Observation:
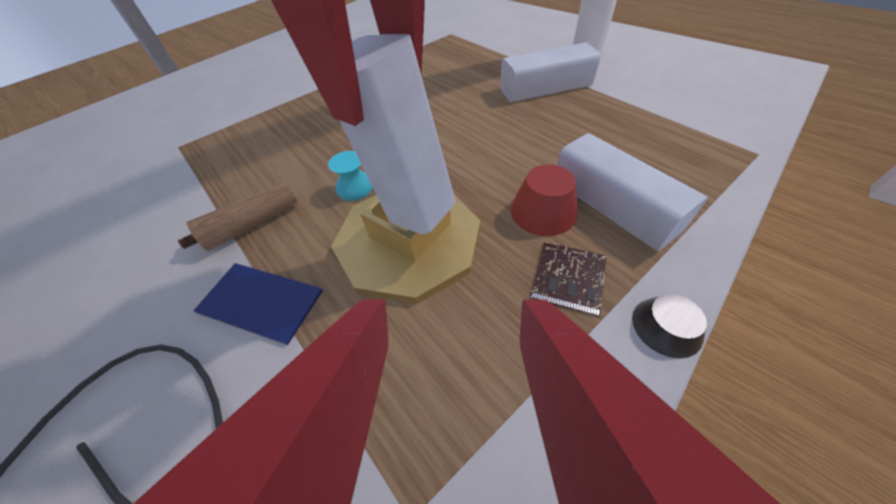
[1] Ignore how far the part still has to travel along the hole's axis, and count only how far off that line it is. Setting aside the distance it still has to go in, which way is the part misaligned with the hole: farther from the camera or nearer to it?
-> Nearer
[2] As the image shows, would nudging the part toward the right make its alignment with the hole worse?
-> Yes
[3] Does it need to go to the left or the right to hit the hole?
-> left
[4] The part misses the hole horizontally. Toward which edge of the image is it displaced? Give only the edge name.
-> right
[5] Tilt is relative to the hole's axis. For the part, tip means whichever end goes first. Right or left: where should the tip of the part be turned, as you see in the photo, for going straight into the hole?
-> left
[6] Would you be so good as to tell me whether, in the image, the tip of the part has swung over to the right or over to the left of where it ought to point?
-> It has swung 8.6° over to the right.
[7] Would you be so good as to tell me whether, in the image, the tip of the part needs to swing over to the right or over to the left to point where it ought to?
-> It needs to swing 8.6° over to the left.
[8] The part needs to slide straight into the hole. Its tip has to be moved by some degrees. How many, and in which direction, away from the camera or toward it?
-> 4.8 degrees, away from the camera.
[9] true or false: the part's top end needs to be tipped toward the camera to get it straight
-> true
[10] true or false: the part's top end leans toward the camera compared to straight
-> false
